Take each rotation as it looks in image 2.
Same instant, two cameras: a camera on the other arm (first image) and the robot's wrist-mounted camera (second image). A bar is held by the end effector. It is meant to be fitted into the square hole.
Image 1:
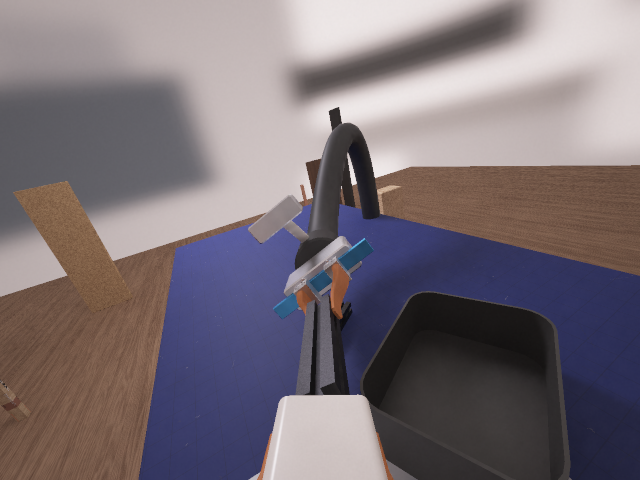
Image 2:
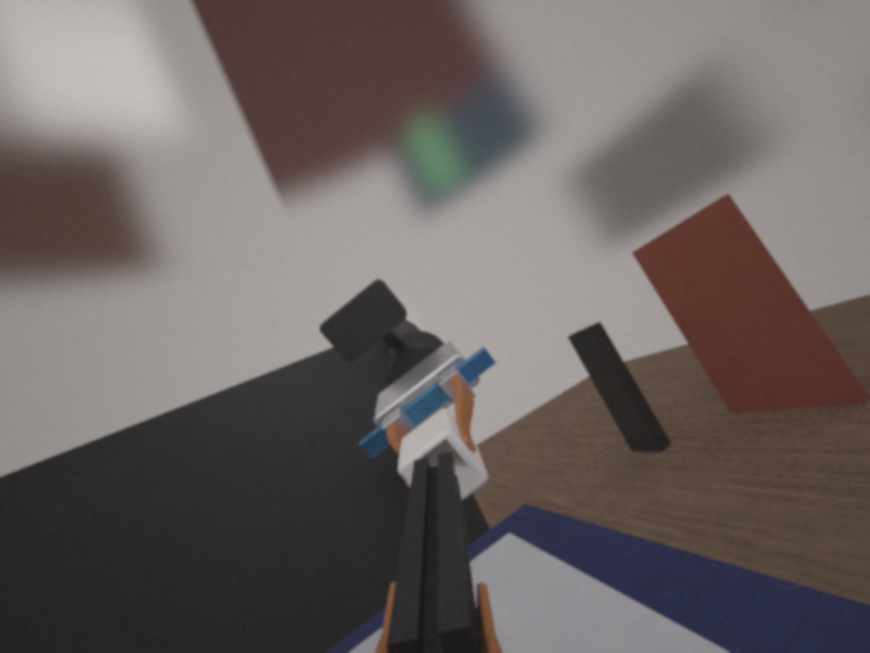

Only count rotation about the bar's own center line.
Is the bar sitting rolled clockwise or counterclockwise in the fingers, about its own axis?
counterclockwise
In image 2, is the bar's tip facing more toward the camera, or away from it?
away
